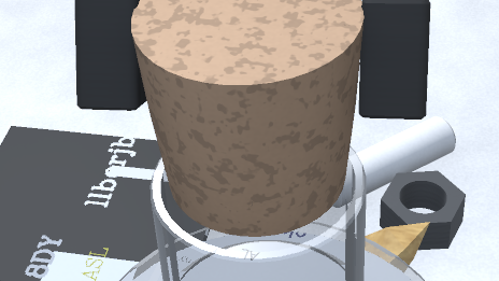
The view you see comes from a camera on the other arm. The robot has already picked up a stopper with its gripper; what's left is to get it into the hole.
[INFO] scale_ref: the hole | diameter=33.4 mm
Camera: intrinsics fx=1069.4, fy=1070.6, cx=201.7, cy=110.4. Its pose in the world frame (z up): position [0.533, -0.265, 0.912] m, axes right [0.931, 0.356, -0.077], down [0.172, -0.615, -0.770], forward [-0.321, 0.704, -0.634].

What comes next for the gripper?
It's lined up and straight, so slide it straight in.

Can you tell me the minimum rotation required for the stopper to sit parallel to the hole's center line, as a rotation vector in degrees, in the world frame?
[0, 0, 0]

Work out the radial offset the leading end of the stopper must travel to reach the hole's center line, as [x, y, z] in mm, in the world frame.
[0.0, 0.1, 0.0]

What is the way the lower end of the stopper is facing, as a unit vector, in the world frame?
[0.00, 0.00, -1.00]
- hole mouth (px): (257, 180)
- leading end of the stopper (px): (256, 172)
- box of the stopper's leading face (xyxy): [169, 116, 344, 236]
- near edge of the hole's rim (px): (261, 251)
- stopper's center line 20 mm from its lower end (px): (250, 80)
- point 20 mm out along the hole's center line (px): (251, 88)
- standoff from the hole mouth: 1.8 mm
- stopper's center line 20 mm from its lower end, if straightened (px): (251, 80)
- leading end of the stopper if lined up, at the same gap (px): (256, 172)
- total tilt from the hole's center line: 0°
